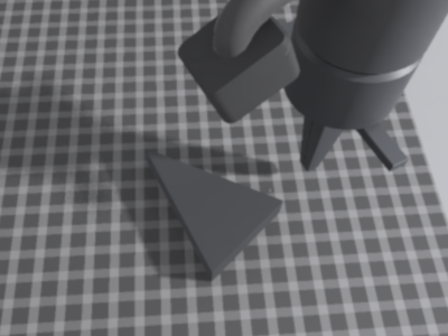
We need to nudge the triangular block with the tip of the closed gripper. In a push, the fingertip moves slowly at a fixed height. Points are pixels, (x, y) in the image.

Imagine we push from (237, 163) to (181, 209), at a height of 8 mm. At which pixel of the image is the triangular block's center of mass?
(211, 210)

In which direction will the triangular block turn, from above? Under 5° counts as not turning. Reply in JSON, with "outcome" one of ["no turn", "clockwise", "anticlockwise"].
{"outcome": "anticlockwise"}
